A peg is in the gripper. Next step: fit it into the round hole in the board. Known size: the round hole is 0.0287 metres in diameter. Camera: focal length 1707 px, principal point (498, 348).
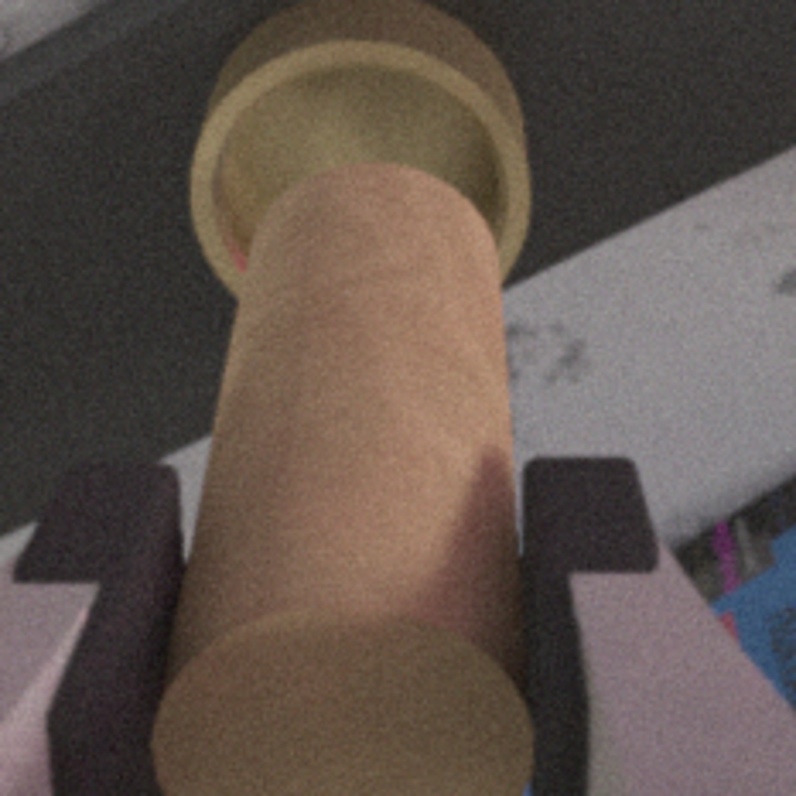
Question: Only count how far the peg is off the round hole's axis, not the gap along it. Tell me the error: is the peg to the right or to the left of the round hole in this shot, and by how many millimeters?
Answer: To the right, 2 millimeters

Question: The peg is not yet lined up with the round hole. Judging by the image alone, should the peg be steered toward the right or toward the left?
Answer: Toward the left

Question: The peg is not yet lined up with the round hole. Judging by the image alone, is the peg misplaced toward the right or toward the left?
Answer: Toward the right
